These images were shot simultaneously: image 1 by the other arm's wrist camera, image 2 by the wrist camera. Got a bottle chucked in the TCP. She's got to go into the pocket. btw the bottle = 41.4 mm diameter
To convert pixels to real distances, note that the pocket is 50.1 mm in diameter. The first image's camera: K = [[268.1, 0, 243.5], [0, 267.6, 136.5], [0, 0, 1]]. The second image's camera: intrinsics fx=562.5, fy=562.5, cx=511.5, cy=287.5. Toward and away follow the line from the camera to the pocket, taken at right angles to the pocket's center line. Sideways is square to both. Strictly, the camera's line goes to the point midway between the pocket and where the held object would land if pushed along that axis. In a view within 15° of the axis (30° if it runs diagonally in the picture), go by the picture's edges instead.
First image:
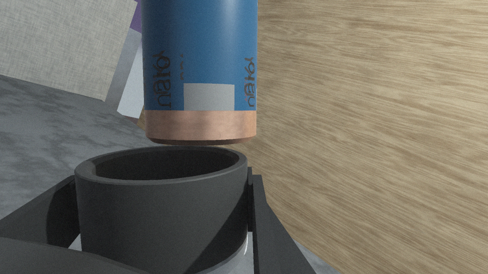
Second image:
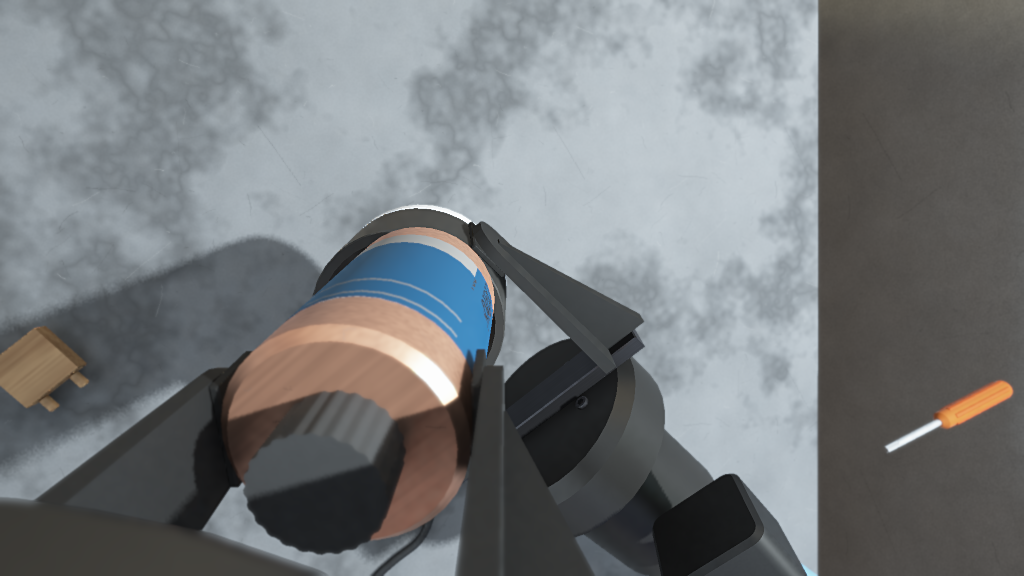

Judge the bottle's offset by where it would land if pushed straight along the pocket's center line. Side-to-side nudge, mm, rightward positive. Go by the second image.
-0.8 mm
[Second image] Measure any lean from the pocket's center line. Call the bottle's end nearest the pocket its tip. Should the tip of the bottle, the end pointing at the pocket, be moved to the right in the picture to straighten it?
No
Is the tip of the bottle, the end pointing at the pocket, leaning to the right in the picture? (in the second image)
Yes
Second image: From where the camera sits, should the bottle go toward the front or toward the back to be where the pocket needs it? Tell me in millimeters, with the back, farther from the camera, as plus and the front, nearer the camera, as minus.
+13.1 mm
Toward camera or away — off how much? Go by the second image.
13.1 mm toward the camera.
